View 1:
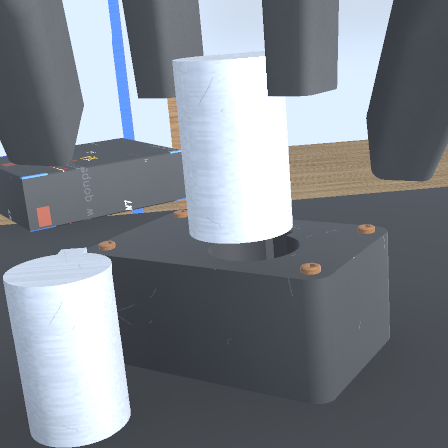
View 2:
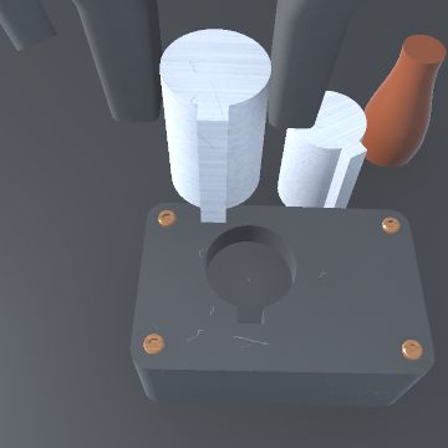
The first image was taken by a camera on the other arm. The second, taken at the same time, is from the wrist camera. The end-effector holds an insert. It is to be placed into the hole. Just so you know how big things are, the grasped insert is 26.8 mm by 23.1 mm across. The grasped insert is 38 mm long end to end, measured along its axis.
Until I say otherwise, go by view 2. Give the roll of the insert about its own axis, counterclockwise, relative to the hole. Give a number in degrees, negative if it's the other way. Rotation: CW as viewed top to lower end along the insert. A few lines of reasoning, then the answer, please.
Across its lower end, its midline runs from (172, 171) to (259, 173)
Matched to the hole, that would run from (172, 171) to (259, 173)
So it's rolled about 0°
=> 0
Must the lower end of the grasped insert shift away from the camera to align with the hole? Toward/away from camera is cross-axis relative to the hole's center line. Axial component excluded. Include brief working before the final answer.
View 2: lower end at (215, 172), hole at (250, 265)
View 1: lower end at (241, 228), hole at (254, 246)
Let g be the gap along the axis, d the offset away from view 2's camera, and s the offset to the right in view 2
s ≈ -10.4 mm
In view 2 it looks 22.6 mm out along the axis: 0.45 g + 0.89 d + 0.07 s = 22.6
In view 1 it looks 4.4 mm out along the axis: 0.96 g - 0.24 d + 0.16 s = 4.4
Solving: g = 11.4 mm, d = 20.4 mm
=> no
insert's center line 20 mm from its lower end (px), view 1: (234, 139)
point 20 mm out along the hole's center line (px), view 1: (248, 170)
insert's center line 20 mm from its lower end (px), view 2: (215, 121)
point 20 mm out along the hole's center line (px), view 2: (255, 225)
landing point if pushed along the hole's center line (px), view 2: (215, 196)
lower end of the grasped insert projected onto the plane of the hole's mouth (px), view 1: (245, 276)
